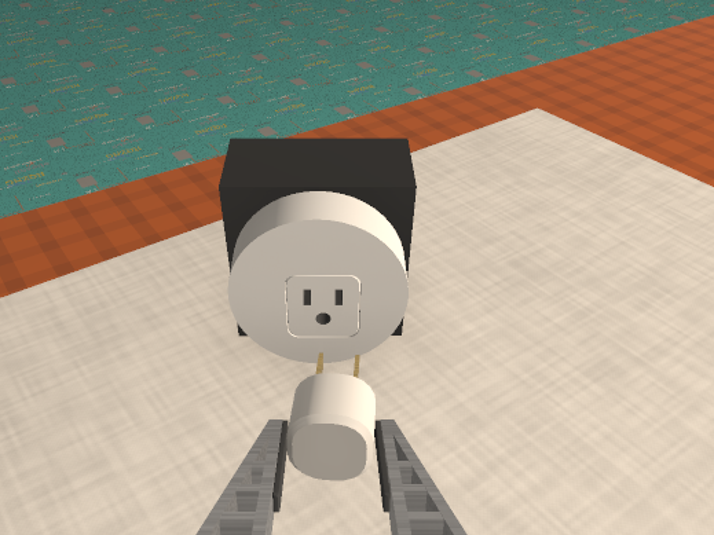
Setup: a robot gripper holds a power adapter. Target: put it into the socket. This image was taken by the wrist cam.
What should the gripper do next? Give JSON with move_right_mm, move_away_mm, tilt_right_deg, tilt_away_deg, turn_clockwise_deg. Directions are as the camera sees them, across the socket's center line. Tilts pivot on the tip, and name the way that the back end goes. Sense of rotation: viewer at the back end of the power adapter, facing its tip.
{"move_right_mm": -6.1, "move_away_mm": 3.9, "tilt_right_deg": 5, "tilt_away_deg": 4, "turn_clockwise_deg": 0}
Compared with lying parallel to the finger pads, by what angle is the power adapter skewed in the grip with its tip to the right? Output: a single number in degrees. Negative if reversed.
5
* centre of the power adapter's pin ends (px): (339, 371)
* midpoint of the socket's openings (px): (323, 307)
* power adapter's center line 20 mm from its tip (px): (334, 409)
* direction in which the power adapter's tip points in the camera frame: [0.09, -0.66, 0.75]
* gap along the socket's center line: 40.6 mm
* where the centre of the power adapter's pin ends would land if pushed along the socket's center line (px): (338, 299)
